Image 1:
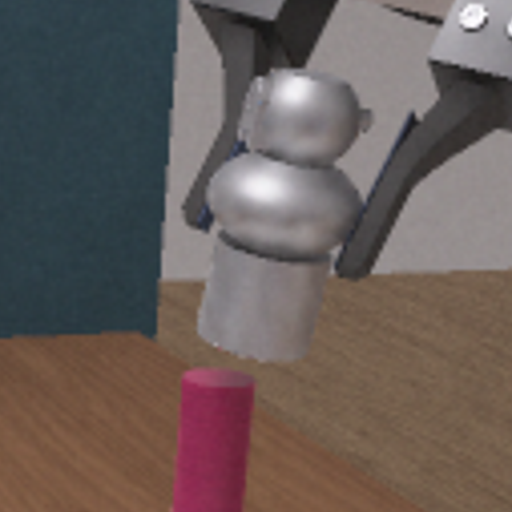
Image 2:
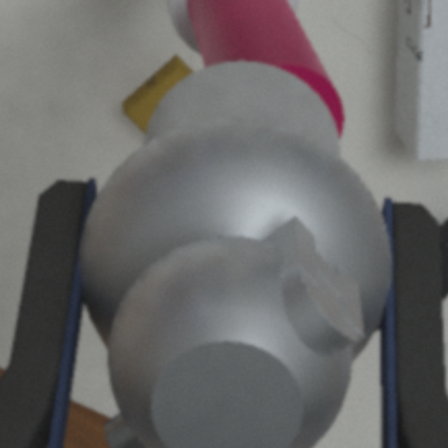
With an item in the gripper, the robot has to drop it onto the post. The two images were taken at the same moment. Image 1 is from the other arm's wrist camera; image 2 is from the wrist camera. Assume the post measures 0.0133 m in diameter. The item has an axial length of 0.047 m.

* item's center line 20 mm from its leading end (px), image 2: (237, 239)
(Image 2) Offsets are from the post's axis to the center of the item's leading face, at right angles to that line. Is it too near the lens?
Yes
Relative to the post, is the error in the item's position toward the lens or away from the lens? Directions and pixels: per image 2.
Toward the lens
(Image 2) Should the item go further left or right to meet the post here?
right
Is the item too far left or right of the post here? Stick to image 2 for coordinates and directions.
left
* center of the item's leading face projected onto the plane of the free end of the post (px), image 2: (232, 123)
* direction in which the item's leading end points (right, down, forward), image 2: [0.01, -0.29, 0.96]
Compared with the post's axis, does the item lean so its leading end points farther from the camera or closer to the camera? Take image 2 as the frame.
farther
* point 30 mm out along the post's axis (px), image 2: (339, 251)
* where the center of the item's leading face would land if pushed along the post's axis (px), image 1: (248, 383)
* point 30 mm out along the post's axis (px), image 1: (233, 211)
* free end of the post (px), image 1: (219, 377)
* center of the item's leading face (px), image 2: (242, 153)
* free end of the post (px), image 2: (284, 122)
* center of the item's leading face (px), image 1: (252, 340)
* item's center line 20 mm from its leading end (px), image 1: (278, 231)
